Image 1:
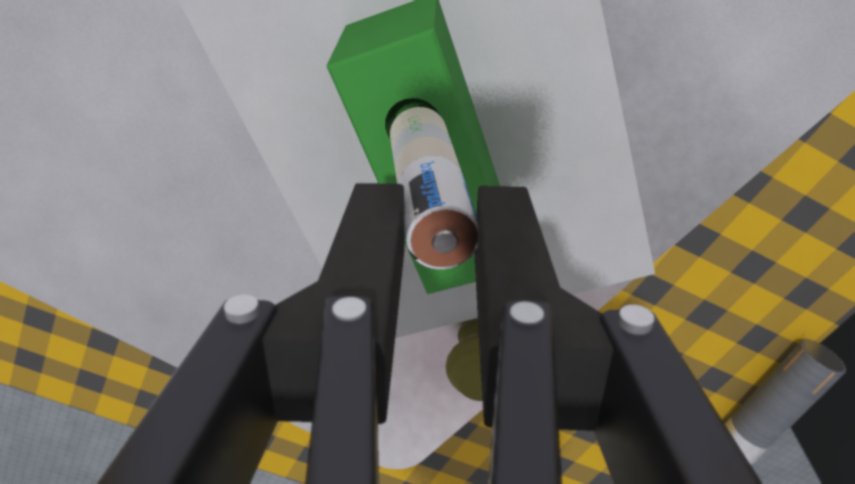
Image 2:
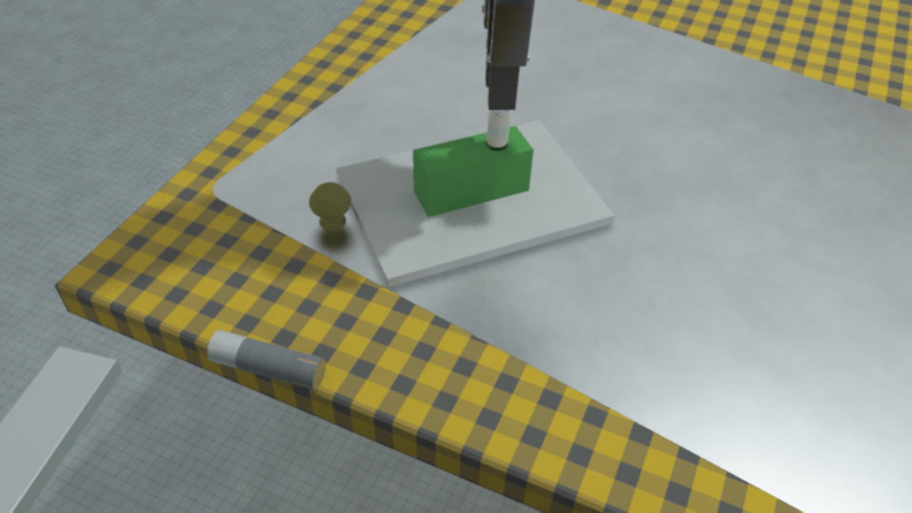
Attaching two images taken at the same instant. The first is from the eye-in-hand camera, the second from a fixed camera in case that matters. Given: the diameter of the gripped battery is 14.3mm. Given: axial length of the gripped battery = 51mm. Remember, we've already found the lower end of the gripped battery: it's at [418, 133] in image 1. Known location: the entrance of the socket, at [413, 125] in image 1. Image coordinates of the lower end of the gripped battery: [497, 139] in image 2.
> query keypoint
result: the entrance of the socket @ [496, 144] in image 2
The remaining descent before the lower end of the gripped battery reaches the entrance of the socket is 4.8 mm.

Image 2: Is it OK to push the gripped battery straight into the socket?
Not yet. Swing the gripped battery's back end 8 degrees further from the camera, pivoting on its tip. Move the gripped battery 0.0015 m further from the camera. Then push it straight in.
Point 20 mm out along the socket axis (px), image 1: [409, 159]
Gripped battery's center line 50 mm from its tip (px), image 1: [444, 239]
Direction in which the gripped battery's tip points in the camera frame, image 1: [-0.11, -0.54, 0.83]
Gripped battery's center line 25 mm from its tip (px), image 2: [500, 112]
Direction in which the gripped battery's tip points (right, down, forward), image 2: [-0.04, 0.59, 0.81]
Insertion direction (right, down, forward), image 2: [-0.02, 0.69, 0.72]
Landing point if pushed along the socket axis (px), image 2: [496, 145]
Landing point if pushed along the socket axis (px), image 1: [419, 125]
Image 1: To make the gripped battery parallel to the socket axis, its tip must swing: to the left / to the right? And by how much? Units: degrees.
Right, 8 degrees
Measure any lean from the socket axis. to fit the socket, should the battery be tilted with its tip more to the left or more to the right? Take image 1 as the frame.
right
